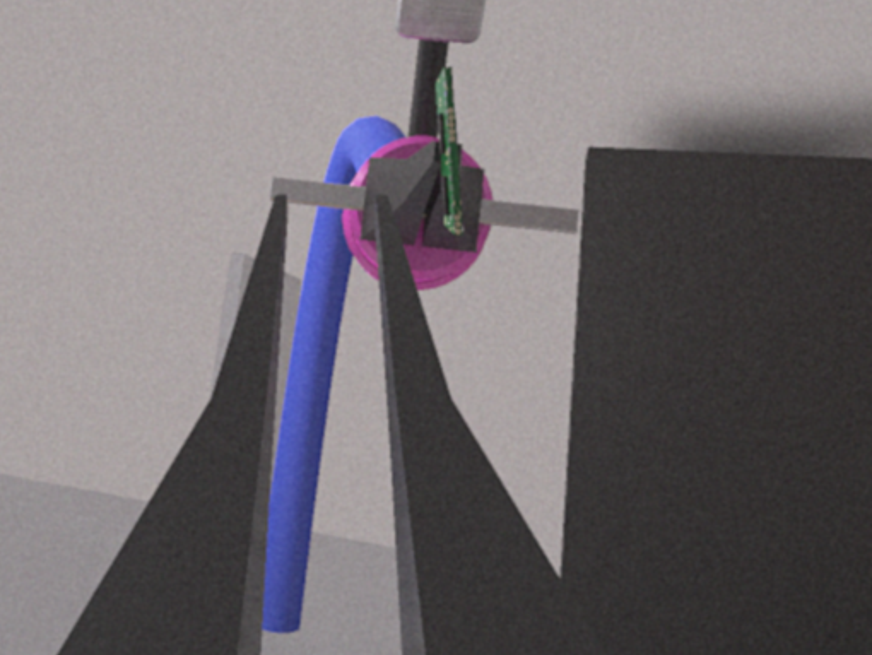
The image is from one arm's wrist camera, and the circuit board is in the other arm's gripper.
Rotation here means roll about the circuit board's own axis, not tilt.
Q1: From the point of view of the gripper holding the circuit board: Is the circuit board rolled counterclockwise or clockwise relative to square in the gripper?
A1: Clockwise

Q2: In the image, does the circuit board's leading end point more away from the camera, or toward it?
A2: Toward

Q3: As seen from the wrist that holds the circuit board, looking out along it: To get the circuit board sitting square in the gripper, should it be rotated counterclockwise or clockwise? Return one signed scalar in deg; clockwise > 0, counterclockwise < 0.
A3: -10.0
